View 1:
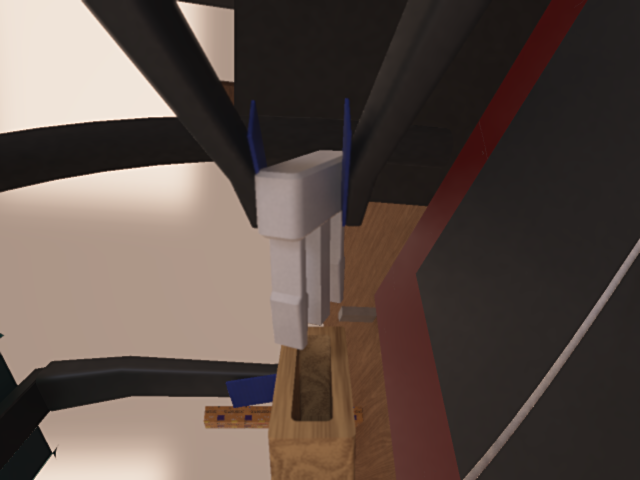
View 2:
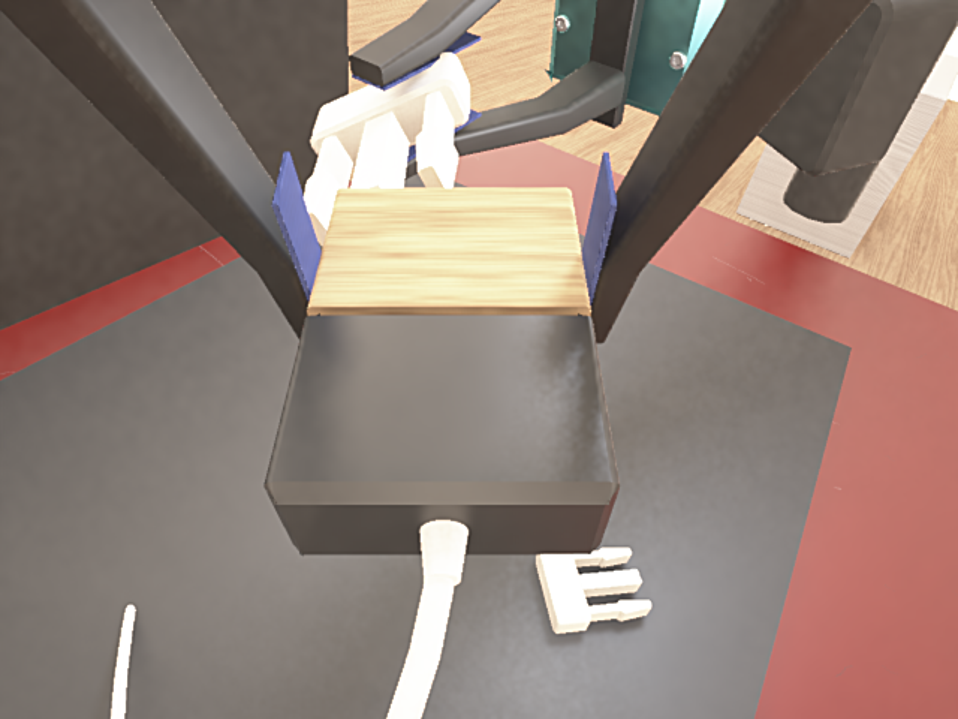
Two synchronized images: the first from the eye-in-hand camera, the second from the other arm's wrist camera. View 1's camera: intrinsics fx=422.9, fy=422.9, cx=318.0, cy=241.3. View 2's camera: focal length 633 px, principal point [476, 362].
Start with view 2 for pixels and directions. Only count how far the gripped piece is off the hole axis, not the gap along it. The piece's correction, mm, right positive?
15.0 mm
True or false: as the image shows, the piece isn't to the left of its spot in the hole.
False
